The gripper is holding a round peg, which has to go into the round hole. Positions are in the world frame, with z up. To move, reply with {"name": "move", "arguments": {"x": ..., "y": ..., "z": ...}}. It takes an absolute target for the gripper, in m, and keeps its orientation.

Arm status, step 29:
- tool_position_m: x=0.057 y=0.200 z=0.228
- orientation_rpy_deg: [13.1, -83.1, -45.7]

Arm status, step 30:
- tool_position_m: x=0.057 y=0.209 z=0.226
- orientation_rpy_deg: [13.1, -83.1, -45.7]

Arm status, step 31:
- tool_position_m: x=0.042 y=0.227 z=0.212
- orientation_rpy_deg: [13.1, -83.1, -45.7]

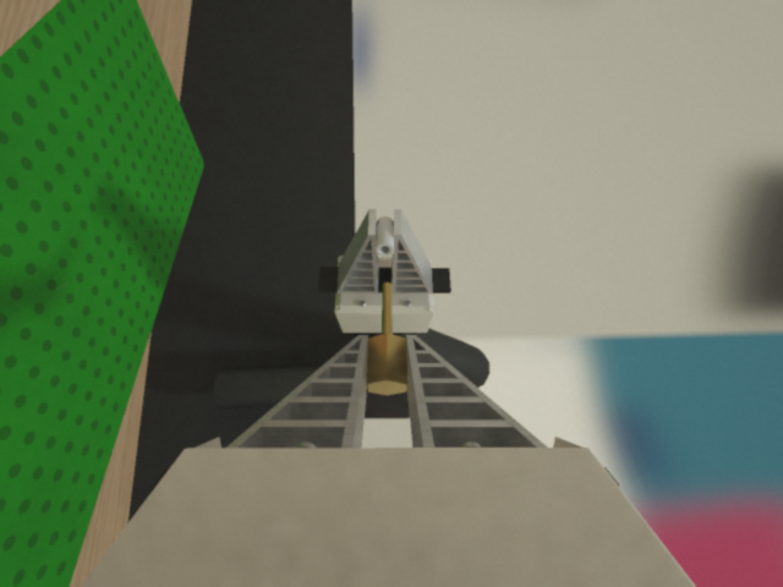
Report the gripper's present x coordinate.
0.042 m

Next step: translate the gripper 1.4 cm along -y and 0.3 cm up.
{"name": "move", "arguments": {"x": 0.042, "y": 0.213, "z": 0.215}}

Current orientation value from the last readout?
[13.1, -83.1, -45.7]
